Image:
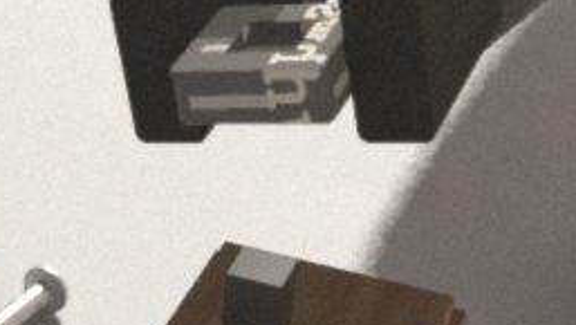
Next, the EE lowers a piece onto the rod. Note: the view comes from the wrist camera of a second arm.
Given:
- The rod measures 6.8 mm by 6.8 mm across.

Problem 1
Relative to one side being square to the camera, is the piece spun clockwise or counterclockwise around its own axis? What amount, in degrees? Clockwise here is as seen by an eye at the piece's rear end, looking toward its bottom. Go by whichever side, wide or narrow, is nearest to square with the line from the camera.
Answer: 22° clockwise

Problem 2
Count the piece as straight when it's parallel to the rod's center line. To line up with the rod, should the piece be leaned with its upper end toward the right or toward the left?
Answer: Its upper end should be leaned toward the right.

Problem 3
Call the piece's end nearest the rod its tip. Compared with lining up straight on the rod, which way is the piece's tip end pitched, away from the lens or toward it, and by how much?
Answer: Toward the lens, 3°

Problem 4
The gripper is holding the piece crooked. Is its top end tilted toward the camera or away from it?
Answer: away

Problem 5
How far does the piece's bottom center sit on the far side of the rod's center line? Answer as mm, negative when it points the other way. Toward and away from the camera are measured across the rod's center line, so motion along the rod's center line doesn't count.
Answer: -0.9
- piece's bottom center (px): (280, 90)
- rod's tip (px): (262, 266)
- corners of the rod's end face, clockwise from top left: (244, 245), (298, 259), (281, 286), (226, 273)
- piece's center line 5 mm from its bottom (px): (273, 50)
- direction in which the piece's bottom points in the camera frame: [0.20, 0.87, 0.46]
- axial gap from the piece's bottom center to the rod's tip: 24.1 mm
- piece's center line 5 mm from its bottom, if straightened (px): (284, 50)
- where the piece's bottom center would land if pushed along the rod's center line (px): (261, 270)
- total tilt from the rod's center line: 14°
